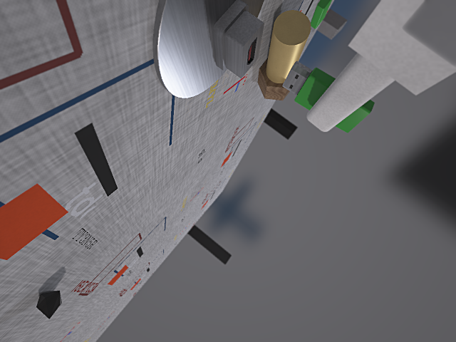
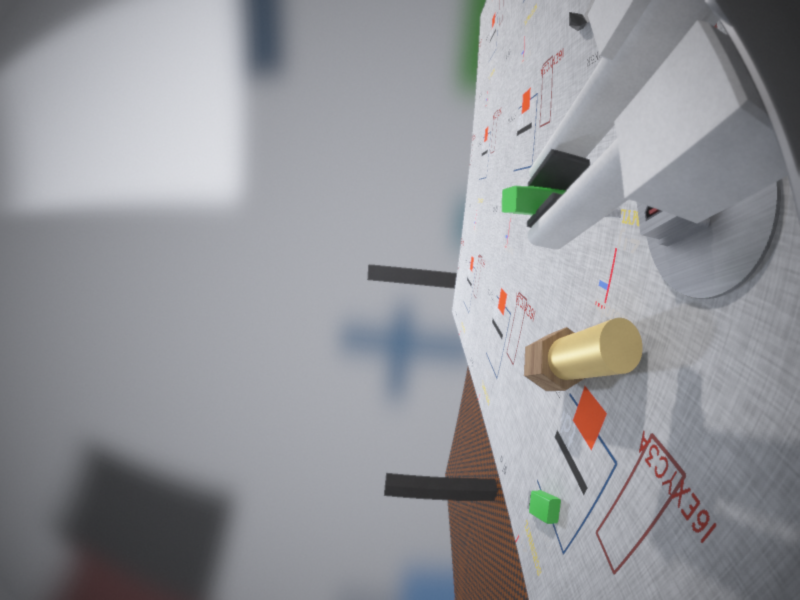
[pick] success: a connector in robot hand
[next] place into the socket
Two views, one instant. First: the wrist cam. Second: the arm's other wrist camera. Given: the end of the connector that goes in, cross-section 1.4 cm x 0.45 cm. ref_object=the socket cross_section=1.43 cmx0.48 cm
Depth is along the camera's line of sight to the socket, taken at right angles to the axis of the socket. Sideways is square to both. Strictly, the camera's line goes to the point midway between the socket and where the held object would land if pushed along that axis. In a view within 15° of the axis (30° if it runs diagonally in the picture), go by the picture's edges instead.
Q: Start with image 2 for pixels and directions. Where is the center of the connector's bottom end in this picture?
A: [611, 211]

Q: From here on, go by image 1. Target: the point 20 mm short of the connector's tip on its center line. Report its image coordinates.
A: [323, 96]

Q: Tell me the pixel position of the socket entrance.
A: [251, 53]

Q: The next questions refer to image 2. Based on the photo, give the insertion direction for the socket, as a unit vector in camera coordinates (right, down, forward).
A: [1.00, 0.10, -0.01]

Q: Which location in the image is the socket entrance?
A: [656, 206]

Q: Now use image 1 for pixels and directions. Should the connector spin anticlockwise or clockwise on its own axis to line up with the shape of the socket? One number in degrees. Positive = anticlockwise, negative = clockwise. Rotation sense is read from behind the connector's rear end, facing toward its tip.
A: +22

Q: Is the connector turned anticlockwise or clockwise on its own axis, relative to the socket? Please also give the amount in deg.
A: 22° clockwise

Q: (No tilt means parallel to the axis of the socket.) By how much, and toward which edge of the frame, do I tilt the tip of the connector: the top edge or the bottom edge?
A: 4° toward the top edge

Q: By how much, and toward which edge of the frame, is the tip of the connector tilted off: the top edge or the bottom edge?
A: 4° toward the bottom edge

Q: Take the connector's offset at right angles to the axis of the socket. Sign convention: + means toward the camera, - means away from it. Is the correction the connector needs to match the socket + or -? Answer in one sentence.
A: The correction is +.

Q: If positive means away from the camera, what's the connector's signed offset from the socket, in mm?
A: +5.9 mm

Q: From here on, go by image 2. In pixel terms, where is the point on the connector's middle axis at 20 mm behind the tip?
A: [563, 205]

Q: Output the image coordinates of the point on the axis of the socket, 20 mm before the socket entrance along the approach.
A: [615, 195]

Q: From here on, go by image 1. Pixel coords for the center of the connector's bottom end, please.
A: [288, 75]

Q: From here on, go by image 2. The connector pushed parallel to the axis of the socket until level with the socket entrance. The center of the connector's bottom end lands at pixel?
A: [651, 221]

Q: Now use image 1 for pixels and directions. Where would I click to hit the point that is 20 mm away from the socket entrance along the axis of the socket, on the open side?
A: [285, 77]

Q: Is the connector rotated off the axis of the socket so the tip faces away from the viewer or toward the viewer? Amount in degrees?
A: 2° toward

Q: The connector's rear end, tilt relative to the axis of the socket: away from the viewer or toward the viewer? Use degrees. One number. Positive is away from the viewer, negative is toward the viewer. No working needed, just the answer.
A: +2

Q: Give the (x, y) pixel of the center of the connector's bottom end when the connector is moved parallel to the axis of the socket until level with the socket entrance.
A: [256, 52]
